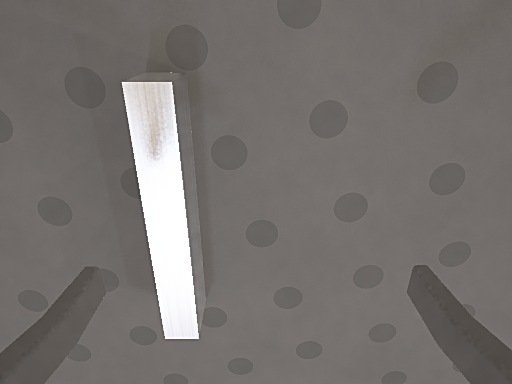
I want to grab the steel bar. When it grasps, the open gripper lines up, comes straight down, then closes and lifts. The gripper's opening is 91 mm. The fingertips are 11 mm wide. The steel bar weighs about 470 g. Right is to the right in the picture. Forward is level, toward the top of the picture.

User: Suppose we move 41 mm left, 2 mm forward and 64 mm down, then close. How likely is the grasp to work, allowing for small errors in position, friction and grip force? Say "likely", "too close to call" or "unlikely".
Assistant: likely
